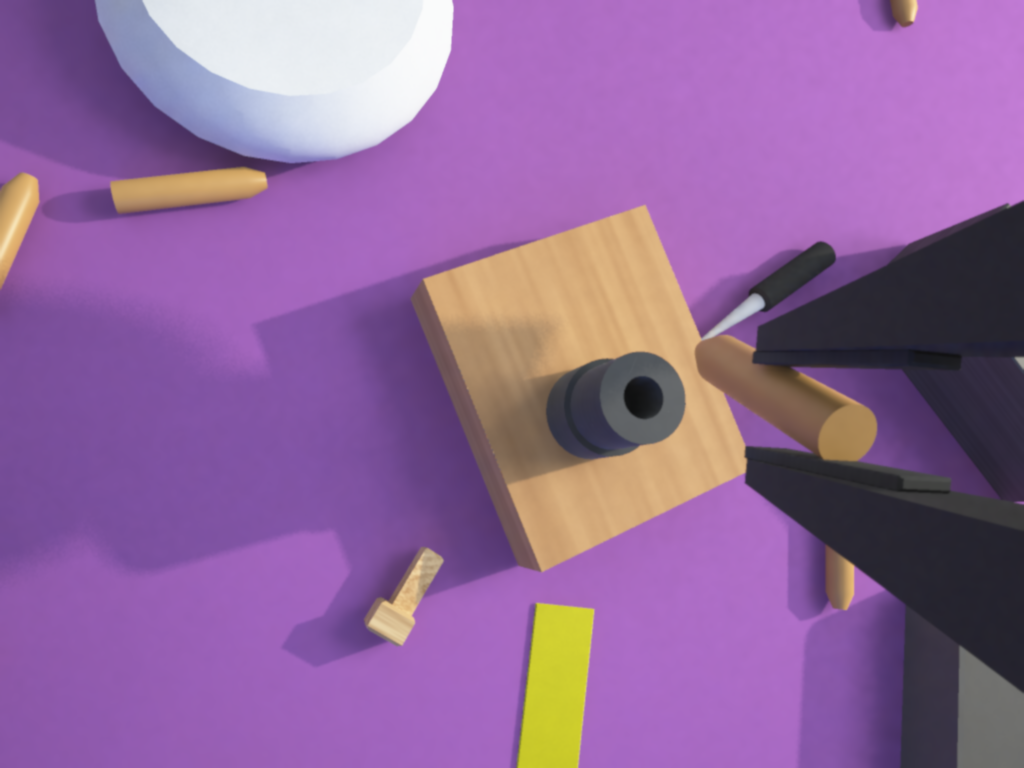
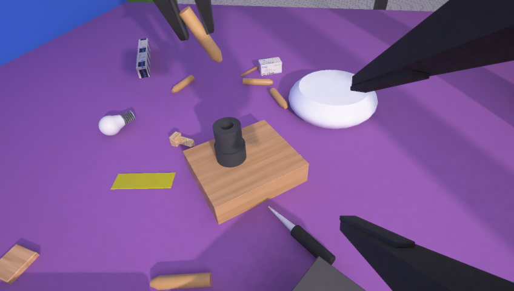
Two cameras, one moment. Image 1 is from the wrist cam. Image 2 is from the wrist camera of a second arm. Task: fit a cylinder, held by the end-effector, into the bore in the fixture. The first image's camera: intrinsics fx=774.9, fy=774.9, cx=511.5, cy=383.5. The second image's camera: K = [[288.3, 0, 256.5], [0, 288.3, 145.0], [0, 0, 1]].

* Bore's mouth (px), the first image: [643, 397]
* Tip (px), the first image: [705, 350]
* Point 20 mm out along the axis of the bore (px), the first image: [680, 387]
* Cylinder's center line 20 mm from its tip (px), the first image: [759, 383]
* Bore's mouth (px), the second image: [226, 125]
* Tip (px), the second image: [220, 60]
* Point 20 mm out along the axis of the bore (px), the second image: [223, 106]
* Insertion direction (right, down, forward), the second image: [0.05, 0.74, 0.67]
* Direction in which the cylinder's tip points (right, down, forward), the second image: [0.50, 0.62, 0.61]
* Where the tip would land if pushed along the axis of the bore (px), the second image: [228, 116]
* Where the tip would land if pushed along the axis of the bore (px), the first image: [598, 388]

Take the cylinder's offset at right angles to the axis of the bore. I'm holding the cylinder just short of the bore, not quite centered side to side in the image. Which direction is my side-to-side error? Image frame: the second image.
Rightward.

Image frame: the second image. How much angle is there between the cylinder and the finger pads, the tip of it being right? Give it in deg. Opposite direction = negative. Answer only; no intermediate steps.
17

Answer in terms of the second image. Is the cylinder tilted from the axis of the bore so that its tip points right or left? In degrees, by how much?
27° right

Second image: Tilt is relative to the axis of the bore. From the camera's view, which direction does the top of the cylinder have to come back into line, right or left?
Right

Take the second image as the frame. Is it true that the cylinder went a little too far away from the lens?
Yes

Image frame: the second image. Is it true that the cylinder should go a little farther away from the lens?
No

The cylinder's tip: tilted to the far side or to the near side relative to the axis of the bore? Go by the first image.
Far side

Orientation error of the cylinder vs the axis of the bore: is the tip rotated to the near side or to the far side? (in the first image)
Far side

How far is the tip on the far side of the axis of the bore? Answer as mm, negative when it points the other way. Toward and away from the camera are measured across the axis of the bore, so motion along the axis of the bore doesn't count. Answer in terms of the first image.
-11.7

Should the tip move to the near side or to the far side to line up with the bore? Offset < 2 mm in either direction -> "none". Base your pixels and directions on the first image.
Far side

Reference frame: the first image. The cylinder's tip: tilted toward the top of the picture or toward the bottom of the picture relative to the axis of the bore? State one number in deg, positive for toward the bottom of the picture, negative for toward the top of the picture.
-25

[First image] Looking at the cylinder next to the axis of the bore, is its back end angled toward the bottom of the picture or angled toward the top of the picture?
Down
